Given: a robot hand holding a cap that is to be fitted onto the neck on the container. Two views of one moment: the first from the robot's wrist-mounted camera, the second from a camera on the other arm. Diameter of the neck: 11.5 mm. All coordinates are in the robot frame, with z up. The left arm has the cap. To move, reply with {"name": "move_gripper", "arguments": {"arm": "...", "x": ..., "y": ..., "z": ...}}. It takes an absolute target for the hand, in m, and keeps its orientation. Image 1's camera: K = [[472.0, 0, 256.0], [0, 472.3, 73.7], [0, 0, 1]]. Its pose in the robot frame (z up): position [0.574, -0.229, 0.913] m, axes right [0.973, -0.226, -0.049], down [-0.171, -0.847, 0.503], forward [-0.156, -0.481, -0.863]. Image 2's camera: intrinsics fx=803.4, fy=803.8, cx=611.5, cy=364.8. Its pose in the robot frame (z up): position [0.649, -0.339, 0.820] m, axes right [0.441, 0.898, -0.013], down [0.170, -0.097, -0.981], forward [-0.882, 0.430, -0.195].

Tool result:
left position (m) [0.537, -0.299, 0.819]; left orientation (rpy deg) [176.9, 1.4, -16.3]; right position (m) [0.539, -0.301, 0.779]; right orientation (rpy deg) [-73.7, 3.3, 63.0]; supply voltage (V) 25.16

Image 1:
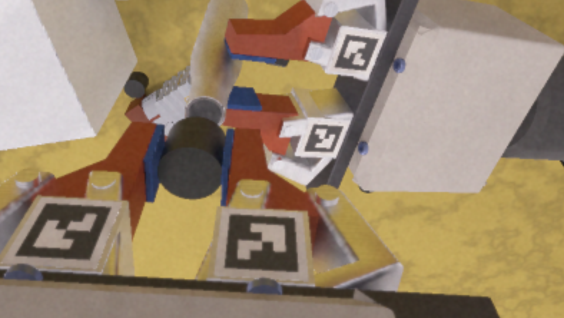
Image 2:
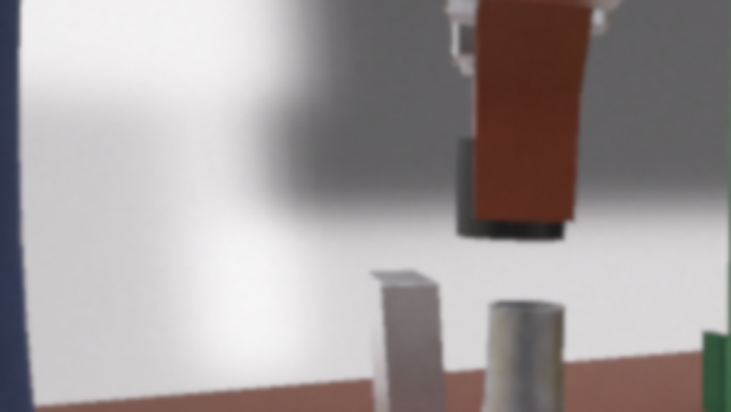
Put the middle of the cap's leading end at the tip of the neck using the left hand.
{"name": "move_gripper", "arguments": {"arm": "left", "x": 0.538, "y": -0.297, "z": 0.809}}

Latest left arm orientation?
[176.9, 1.4, -16.3]
